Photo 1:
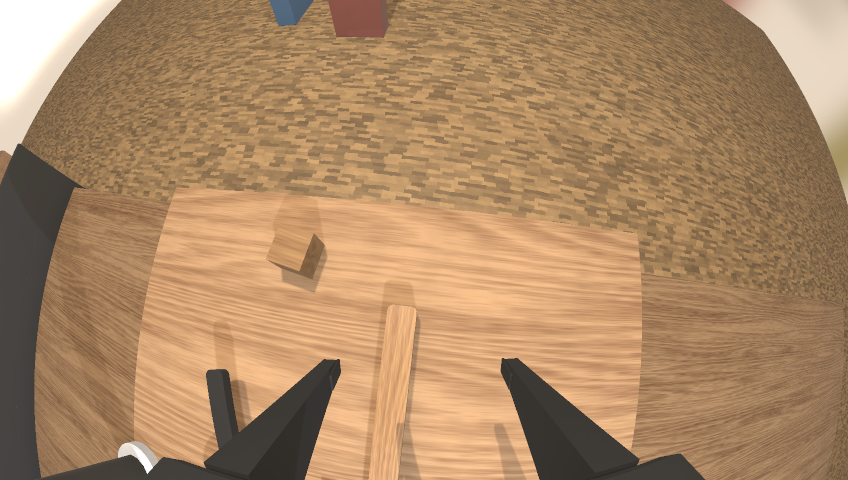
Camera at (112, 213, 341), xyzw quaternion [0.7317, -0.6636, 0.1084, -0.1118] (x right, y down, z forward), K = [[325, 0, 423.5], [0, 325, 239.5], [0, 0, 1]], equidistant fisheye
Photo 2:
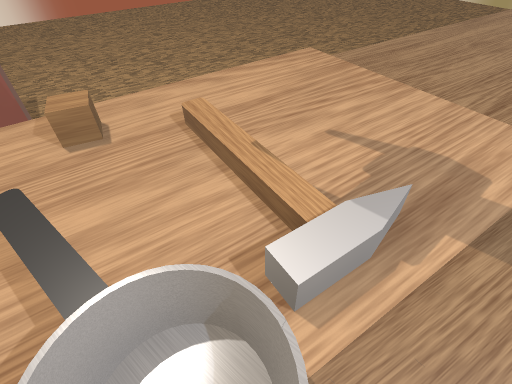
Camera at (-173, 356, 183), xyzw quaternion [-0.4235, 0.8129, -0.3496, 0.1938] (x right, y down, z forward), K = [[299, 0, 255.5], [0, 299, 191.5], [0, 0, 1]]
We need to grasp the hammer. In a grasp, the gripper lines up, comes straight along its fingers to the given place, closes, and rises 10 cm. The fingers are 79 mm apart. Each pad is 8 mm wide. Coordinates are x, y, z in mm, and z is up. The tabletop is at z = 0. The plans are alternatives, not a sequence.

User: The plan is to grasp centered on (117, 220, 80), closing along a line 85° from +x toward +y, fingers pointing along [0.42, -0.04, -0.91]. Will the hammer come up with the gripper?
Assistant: No.

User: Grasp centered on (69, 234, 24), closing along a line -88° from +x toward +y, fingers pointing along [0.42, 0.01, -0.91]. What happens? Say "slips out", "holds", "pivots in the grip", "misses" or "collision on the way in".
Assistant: slips out
